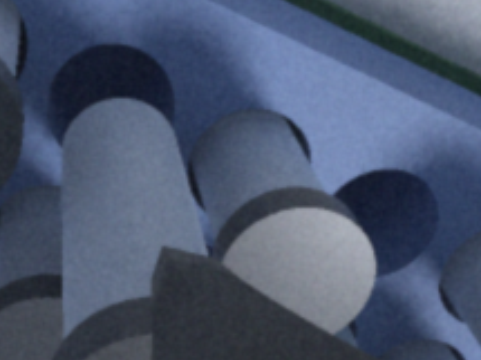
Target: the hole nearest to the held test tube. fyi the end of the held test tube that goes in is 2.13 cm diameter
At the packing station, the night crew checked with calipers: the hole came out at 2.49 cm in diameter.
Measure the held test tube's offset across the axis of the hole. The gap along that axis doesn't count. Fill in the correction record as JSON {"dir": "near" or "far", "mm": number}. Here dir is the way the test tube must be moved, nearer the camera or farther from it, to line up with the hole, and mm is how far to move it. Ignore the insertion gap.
{"dir": "near", "mm": 3.7}
